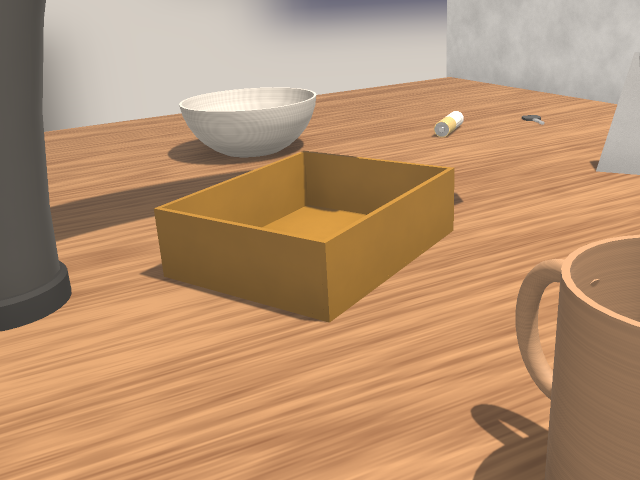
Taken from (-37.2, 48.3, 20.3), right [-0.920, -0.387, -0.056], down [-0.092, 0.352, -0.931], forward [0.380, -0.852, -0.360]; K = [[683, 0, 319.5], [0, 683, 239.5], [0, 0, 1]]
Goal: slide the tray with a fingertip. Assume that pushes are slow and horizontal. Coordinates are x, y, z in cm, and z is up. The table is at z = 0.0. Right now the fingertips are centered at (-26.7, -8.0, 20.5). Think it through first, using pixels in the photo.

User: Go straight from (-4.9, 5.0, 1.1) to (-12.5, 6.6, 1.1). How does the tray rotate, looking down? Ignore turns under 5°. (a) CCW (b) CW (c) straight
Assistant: Center of mass: (314, 230)
Path: (174, 235) to (246, 251)
Looking along the push, its line passes 4.6 cm right of the center of mass.
Pushing on the right turns it counterclockwise.
Answer: a
